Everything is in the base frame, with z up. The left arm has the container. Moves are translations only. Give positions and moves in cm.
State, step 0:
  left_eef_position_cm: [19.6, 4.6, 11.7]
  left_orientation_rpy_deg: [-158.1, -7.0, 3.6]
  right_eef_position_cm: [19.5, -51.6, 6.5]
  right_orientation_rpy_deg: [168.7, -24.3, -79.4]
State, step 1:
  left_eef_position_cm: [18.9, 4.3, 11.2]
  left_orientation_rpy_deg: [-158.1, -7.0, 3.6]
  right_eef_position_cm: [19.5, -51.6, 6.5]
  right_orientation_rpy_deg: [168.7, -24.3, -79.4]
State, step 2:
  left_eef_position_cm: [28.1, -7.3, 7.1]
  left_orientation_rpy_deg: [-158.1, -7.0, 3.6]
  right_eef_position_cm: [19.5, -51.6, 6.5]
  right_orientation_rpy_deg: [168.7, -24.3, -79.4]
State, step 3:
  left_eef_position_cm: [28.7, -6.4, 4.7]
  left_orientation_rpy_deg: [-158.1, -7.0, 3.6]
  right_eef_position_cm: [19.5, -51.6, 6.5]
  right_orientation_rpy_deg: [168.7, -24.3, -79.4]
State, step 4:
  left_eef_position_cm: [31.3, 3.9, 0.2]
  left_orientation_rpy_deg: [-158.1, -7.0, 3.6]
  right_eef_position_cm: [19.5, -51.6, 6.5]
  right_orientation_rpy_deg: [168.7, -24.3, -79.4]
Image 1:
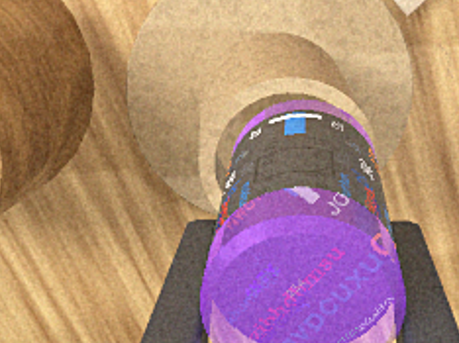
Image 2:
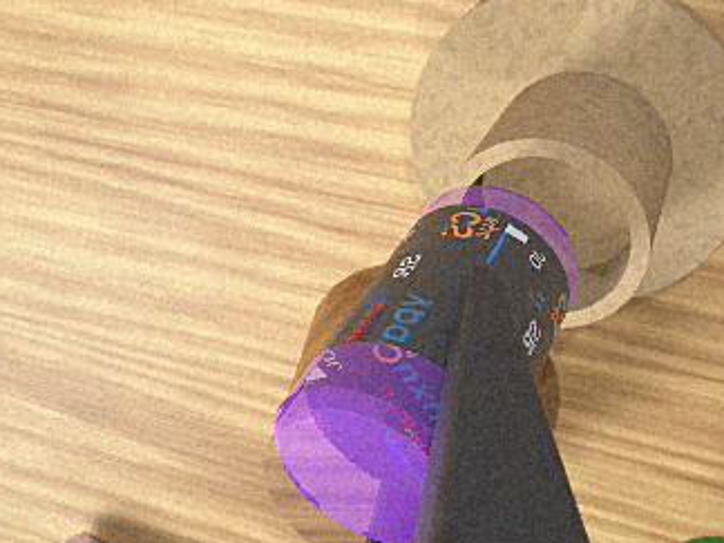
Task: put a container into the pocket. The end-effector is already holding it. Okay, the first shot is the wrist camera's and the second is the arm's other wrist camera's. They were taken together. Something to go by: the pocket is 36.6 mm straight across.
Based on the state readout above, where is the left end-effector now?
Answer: [31.3, 3.9, 0.2]
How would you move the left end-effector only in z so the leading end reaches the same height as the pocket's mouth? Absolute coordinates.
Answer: [31.3, 3.9, -1.3]
